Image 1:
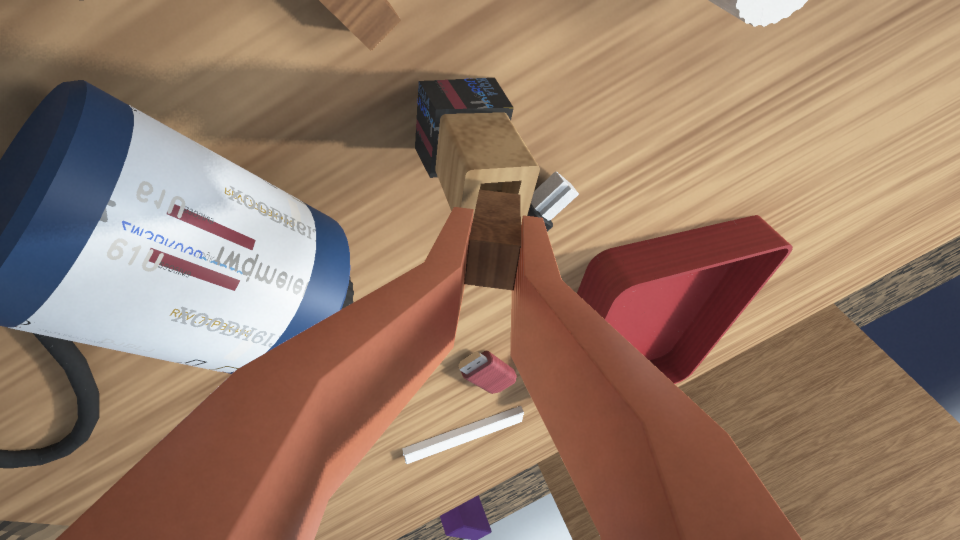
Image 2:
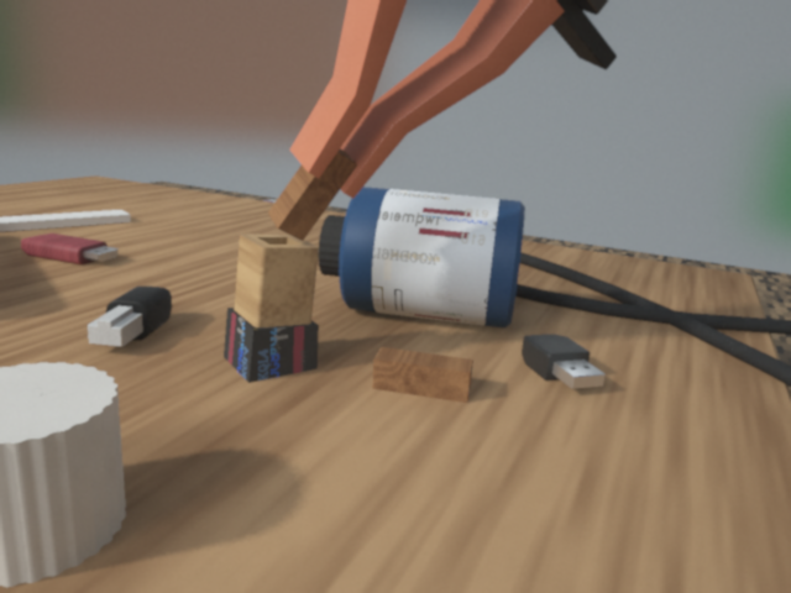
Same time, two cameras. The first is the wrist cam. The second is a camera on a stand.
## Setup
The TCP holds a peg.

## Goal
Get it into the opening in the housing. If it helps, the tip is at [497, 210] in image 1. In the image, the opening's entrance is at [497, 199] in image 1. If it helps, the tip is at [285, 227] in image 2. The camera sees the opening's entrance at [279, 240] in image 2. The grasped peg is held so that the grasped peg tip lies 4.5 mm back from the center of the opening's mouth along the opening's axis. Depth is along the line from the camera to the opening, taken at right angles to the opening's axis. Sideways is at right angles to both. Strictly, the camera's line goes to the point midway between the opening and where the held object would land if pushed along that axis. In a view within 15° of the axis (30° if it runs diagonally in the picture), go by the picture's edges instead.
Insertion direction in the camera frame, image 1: [-0.29, -0.73, 0.62]
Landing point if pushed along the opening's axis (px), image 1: [491, 199]
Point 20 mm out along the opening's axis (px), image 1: [524, 252]
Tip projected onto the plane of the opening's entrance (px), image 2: [283, 240]
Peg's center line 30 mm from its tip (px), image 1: [491, 265]
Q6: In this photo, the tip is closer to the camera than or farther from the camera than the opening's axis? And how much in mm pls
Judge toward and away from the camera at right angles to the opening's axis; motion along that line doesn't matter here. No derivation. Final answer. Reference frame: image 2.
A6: Farther, 1 mm
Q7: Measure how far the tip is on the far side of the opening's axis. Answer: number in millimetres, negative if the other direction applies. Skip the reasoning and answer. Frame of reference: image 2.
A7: 1
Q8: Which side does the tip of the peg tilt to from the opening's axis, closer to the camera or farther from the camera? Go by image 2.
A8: Farther
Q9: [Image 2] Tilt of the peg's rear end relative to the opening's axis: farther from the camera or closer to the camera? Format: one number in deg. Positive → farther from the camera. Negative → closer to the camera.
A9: -7.0
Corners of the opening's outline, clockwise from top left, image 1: [480, 183], [521, 180], [513, 213], [474, 217]
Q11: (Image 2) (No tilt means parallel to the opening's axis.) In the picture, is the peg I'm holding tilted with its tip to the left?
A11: Yes
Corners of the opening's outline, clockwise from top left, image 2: [256, 237], [287, 237], [302, 244], [270, 244]
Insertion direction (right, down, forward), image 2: [-0.13, 0.96, 0.25]
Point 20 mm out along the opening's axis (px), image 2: [284, 178]
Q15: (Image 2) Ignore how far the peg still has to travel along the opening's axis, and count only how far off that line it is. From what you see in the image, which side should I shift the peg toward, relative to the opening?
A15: The left
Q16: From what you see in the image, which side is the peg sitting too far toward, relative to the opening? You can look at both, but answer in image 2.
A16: The right
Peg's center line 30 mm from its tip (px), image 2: [339, 151]
